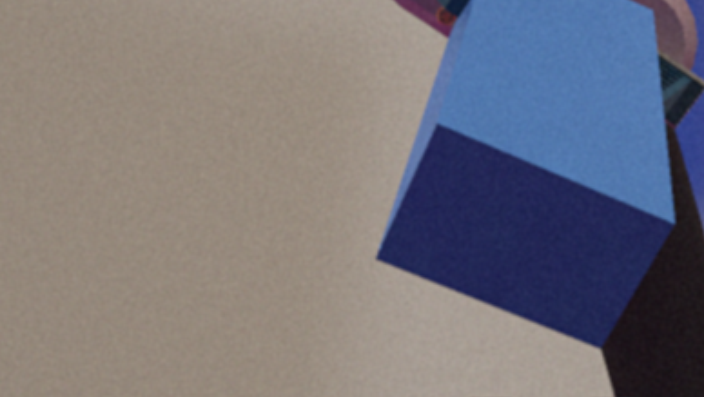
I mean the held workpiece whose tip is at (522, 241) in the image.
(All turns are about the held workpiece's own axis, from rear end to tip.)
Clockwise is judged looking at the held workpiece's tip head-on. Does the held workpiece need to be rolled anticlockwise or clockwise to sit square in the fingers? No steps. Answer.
clockwise
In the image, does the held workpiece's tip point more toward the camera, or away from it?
toward
